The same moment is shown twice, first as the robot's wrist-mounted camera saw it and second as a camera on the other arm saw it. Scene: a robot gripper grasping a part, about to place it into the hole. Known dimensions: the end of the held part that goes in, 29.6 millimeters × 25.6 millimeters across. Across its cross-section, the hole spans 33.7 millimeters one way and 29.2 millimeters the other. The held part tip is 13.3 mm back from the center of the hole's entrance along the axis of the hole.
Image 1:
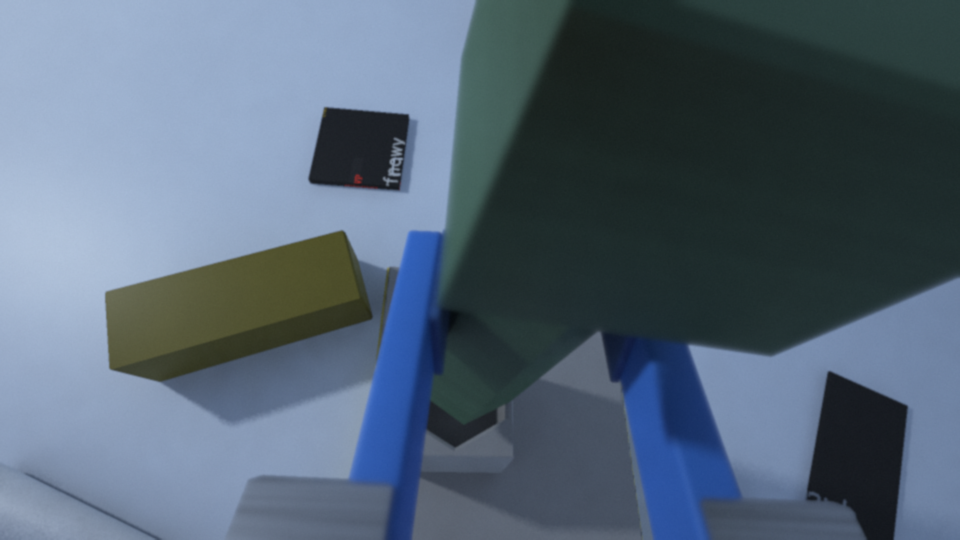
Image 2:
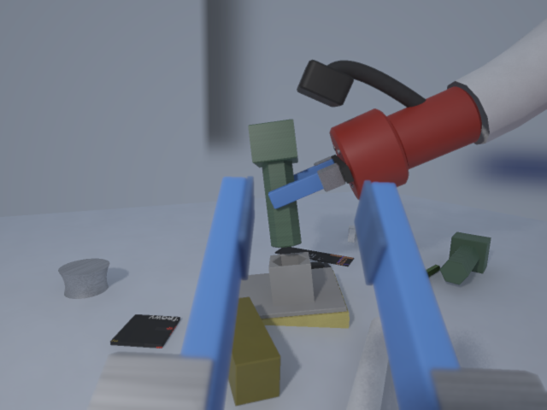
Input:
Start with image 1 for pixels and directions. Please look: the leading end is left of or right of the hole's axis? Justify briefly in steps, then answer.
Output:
Leading end at (465, 371), hole at (457, 388)
Gap along the axis ≈ 13.3 mm
Pushed straight in, it lands at (464, 384)
Its miss has a component of 6.5 px right
Scale that way ≈ 3.29 px/mm
Offset = 6.5 / 3.29 = 2.0 mm
Answer: right
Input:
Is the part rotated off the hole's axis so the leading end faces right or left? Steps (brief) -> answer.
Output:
Leading end at (465, 371)
50 mm back along its center line: (525, 292)
If it were straight, that would be at (475, 291)
The difference has a component of 49.7 px right
At about 5.28 px/mm, that's 49.7 / 5.28 = 9.4 mm
Its tail end leans asin(9.4 / 50) = 11° that way, so its leading end points left
Answer: left
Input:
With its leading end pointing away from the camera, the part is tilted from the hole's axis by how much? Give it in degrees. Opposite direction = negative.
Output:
-2
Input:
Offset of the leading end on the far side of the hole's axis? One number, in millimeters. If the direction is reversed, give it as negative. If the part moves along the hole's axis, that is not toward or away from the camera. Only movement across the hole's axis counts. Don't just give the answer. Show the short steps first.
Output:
Image 1: leading end at (465, 371), hole at (457, 388)
Image 2: leading end at (286, 245), hole at (289, 259)
Let g be the gap along the axis, d the offset away from image 1's camera, and s the offset to the right in image 1
s ≈ 2.0 mm
In image 1 it looks 4.9 mm out along the axis: 0.26 g + 0.97 d - 0.03 s = 4.9
In image 2 it looks 13.2 mm out along the axis: 0.94 g + 0.03 d + 0.34 s = 13.2
Solving: g = 13.3 mm, d = 1.6 mm
Answer: +1.6
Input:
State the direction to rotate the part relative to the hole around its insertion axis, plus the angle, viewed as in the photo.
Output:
counterclockwise, 2°
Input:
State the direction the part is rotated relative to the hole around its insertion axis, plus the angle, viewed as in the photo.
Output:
clockwise, 2°
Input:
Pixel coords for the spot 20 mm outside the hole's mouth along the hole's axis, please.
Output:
(458, 368)
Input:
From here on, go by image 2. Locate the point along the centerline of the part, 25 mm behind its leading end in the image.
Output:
(283, 219)
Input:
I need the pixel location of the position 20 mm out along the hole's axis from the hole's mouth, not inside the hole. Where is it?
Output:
(287, 239)
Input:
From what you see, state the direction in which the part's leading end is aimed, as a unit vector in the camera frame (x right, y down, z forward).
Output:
[0.12, 0.99, 0.00]
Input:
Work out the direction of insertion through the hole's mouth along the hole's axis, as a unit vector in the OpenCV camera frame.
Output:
[0.11, 0.98, 0.19]
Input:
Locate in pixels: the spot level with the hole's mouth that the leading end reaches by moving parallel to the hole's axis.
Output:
(287, 258)
